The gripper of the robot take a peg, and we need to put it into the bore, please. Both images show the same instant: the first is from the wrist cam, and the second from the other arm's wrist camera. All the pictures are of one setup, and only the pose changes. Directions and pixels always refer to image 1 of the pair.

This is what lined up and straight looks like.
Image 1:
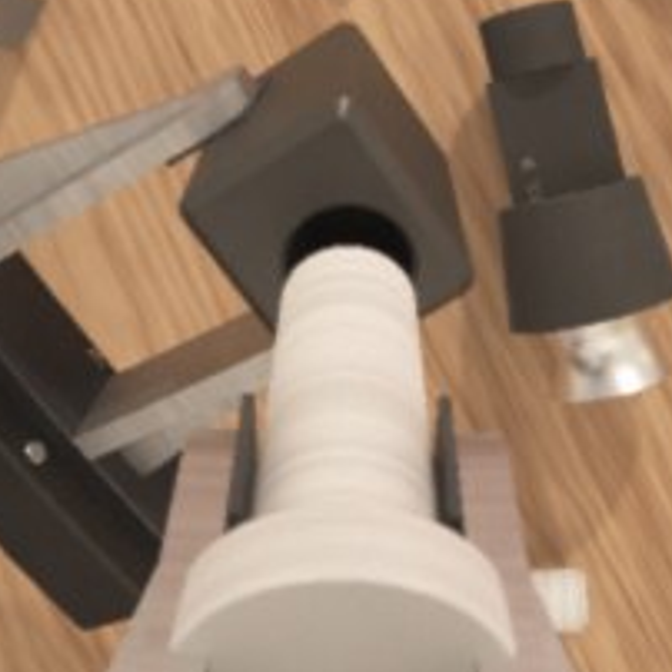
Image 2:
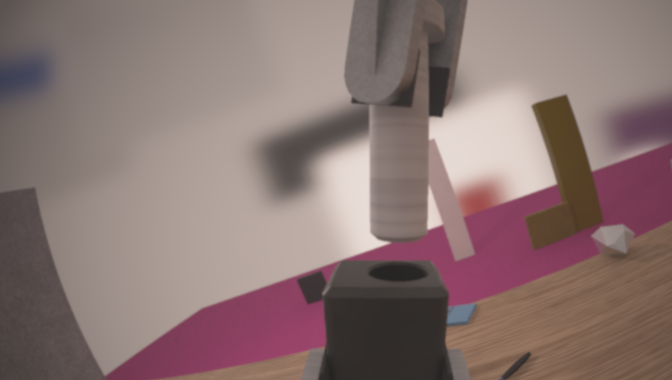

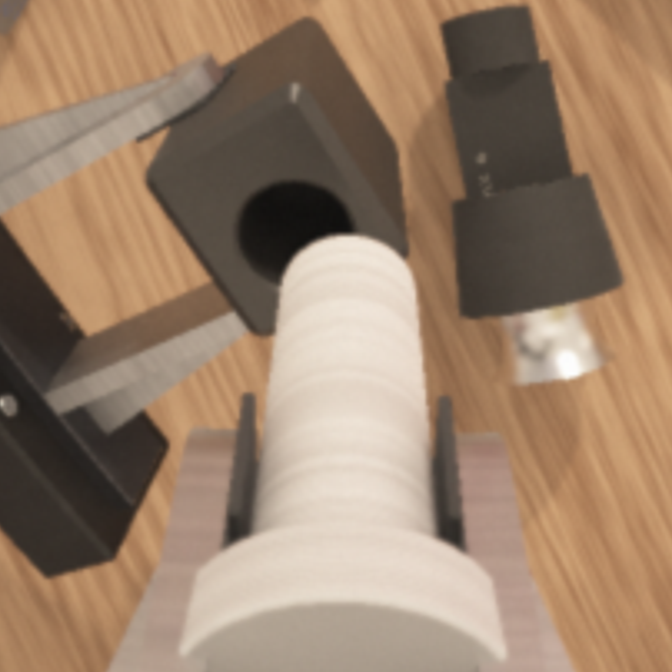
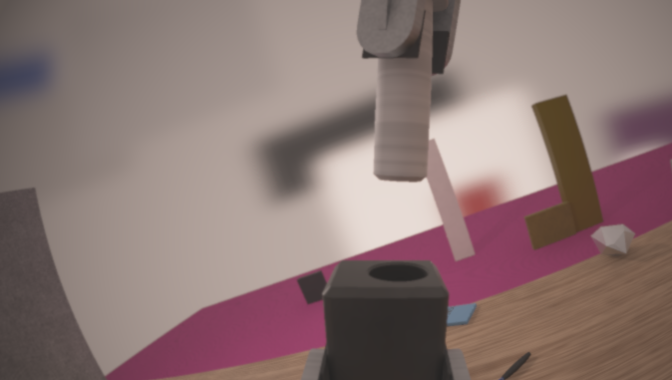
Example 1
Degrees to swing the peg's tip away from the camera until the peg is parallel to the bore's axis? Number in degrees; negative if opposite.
2.7
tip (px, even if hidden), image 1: (348, 289)

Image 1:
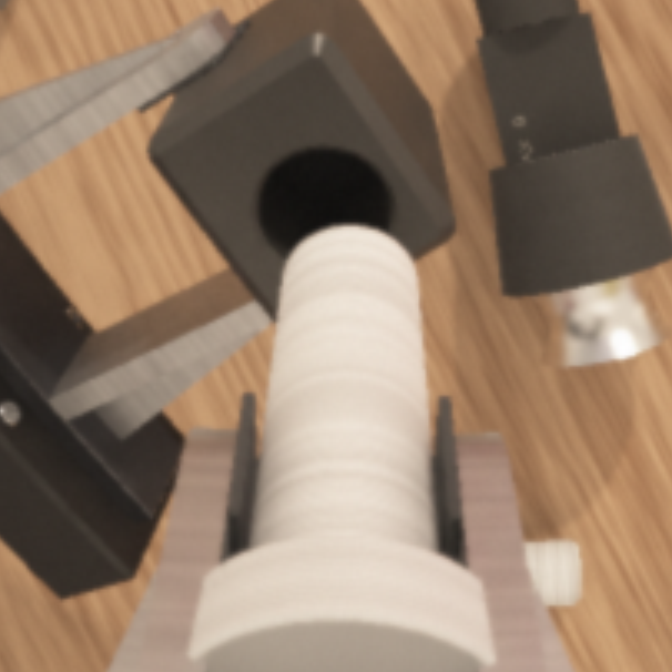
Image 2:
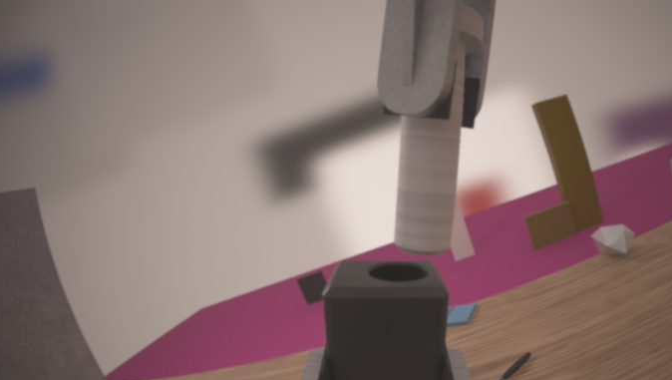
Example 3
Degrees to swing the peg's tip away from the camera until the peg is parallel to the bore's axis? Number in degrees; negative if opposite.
4.0
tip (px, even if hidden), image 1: (350, 278)

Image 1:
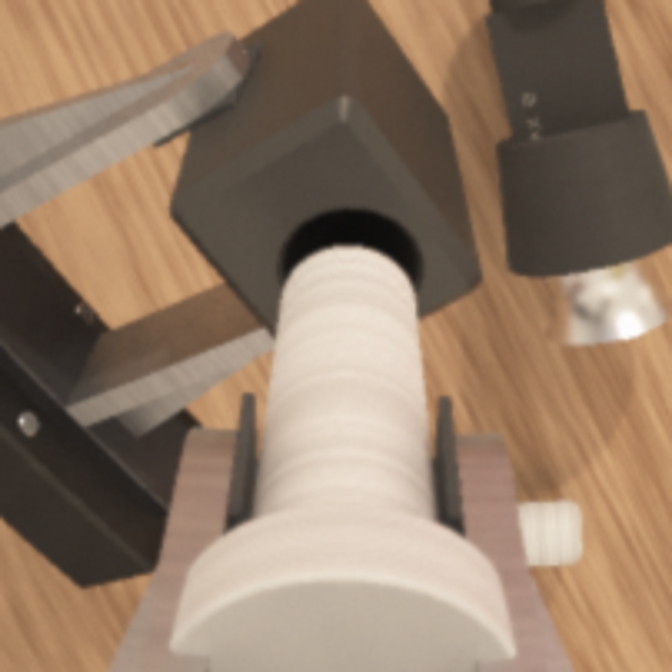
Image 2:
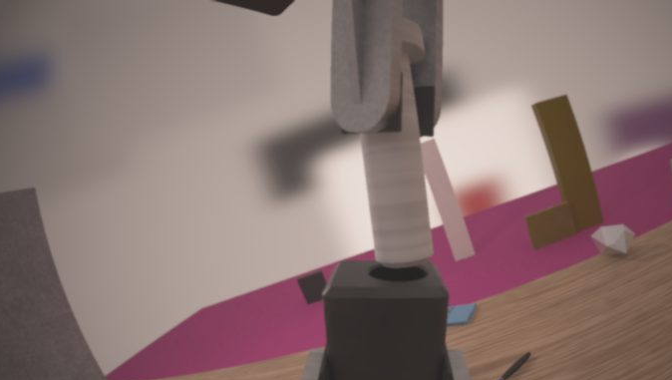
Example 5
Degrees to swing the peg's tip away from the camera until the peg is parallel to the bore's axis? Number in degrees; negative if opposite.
-7.8
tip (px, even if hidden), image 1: (348, 301)

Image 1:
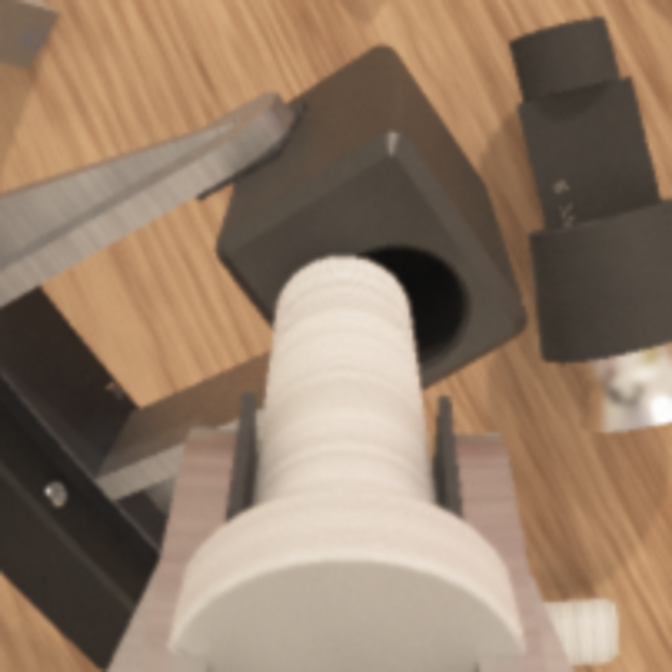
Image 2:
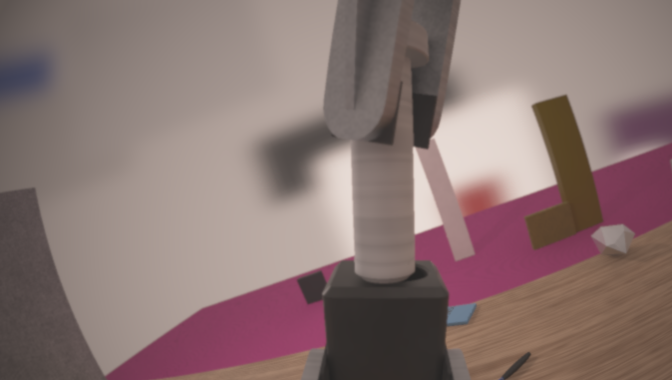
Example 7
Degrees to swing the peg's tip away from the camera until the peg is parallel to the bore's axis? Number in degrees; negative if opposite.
-2.2
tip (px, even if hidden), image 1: (342, 312)
